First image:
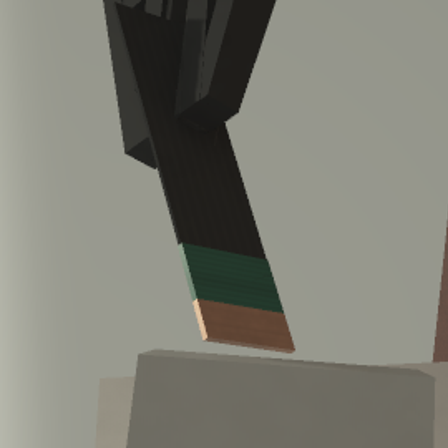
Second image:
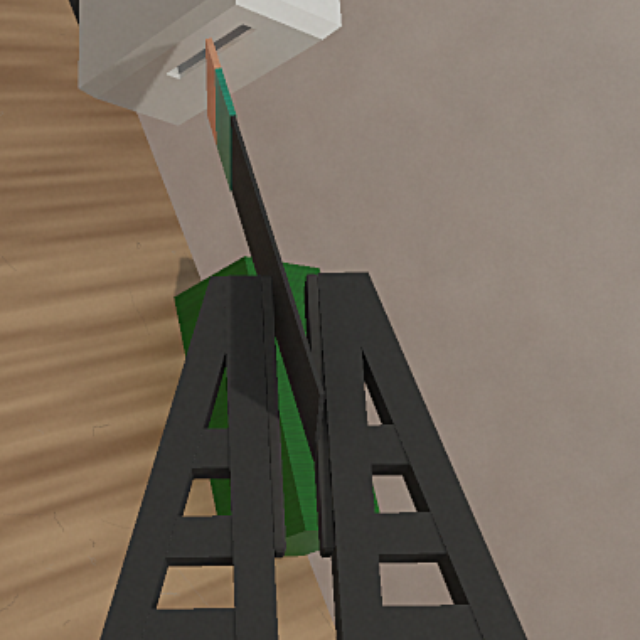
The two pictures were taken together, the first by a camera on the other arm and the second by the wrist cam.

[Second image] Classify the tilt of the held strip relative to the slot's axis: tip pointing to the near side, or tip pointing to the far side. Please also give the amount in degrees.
Far side, 15 degrees
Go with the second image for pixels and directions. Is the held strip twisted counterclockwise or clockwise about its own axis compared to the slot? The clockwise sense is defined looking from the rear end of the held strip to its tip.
Counterclockwise
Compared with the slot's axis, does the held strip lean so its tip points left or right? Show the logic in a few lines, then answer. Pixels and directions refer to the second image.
Tip at (209, 78)
30 mm back along its center line: (288, 333)
If it were straight, that would be at (219, 378)
The difference has a component of 69.0 px right
At about 11.76 px/mm, that's 69.0 / 11.76 = 5.9 mm
Its rear end leans asin(5.9 / 30) = 11° that way, so its tip points left
Answer: Left
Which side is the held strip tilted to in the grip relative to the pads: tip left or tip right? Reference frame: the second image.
Left
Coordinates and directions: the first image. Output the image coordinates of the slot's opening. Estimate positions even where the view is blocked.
(248, 374)
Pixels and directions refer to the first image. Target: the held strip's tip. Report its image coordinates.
(250, 345)
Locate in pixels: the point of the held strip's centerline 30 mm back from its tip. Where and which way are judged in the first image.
(175, 86)
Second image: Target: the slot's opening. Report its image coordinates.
(209, 52)
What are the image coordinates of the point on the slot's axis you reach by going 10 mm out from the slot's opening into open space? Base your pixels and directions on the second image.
(212, 144)
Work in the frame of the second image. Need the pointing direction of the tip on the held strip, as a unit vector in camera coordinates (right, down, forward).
[-0.18, -0.77, 0.61]
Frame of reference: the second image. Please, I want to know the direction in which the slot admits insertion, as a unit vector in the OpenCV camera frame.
[-0.01, -0.92, 0.39]
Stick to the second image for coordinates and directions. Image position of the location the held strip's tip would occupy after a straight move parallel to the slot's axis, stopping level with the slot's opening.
(208, 52)
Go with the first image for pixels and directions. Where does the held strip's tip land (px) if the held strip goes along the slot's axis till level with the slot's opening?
(248, 374)
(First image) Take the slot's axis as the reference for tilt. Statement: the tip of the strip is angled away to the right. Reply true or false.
true
